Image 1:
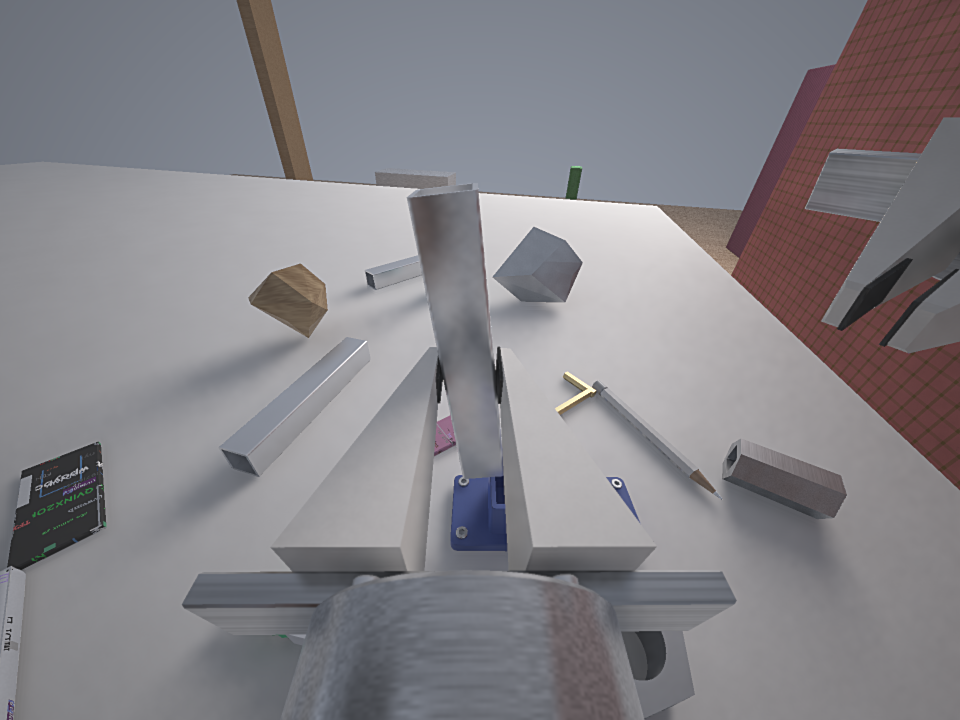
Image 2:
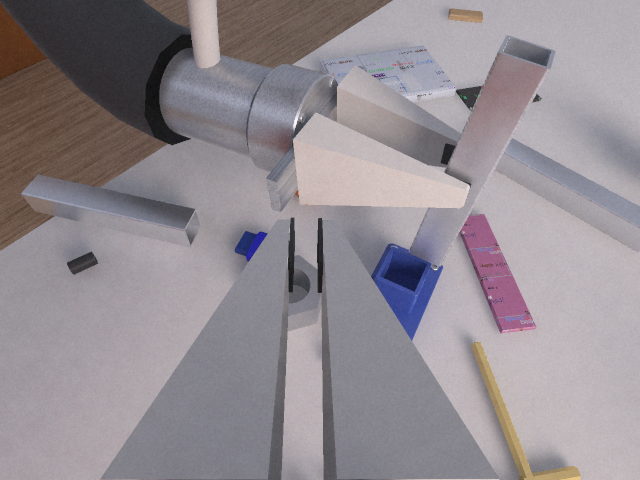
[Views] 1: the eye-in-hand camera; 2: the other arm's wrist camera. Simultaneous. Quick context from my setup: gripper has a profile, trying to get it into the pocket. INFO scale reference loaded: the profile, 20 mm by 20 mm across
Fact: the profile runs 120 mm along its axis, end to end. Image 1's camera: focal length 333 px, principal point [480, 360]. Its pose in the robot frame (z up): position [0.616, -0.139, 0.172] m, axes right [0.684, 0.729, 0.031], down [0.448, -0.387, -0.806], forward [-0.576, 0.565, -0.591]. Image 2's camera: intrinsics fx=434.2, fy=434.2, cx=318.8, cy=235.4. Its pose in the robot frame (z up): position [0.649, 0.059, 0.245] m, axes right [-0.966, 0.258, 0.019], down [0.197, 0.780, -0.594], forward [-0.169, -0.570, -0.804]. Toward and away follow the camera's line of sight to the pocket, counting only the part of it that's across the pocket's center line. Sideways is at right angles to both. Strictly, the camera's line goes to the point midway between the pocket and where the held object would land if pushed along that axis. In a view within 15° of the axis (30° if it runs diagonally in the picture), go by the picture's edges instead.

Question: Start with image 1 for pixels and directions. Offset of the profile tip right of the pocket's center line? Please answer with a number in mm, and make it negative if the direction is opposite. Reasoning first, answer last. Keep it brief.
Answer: Tip at [483, 460], pocket at [517, 483]
Gap along the axis ≈ 6.6 mm
Pushed straight in, it lands at [482, 468]
Its miss has a component of 36.0 px left
Scale that way ≈ 2.03 px/mm
Offset = 36.0 / 2.03 = 17.7 mm
So: -17.7

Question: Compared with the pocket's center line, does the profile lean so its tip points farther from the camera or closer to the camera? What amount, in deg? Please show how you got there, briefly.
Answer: If it were straight, the profile would be seen about 37° from end-on
It's seen about 40° from end-on
Its rear end leans 40 - 37 = 3° farther from the camera, so its tip points closer to the camera
So: Closer, 3°

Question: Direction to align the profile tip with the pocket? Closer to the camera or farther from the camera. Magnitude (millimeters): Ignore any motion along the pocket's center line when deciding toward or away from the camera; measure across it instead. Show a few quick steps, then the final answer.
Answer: Image 1: tip at [483, 460], pocket at [517, 483]
Image 2: tip at [428, 248], pocket at [403, 270]
Let g be the gap along the axis, d the offset away from image 1's camera, and s the offset to the right in image 1
s ≈ -17.7 mm
In image 1 it looks 7.0 mm out along the axis: 0.56 g + 0.82 d + 0.07 s = 7.0
In image 2 it looks 16.7 mm out along the axis: 0.56 g - 0.21 d - 0.8 s = 16.7
Solving: g = 6.6 mm, d = 5.5 mm
So: Closer, 5.5 mm

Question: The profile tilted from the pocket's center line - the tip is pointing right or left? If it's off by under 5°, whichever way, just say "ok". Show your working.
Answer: Tip at [483, 460]
50 mm back along its center line: [471, 379]
If it were straight, that would be at [487, 382]
The difference has a component of 16.9 px left
At about 2.44 px/mm, that's 16.9 / 2.44 = 6.9 mm
Its rear end leans asin(6.9 / 50) = 8° that way, so its tip points right
So: Right

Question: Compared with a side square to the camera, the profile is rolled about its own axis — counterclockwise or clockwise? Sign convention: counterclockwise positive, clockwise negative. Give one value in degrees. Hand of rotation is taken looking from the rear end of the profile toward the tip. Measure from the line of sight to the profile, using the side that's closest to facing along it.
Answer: -5
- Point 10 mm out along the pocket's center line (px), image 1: [519, 471]
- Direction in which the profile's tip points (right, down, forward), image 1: [0.10, 0.83, 0.54]
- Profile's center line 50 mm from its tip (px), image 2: [460, 186]
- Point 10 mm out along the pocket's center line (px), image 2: [406, 260]
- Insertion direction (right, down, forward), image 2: [-0.02, 0.59, 0.80]
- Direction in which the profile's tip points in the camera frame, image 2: [-0.13, 0.66, 0.74]
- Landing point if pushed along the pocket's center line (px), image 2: [426, 255]
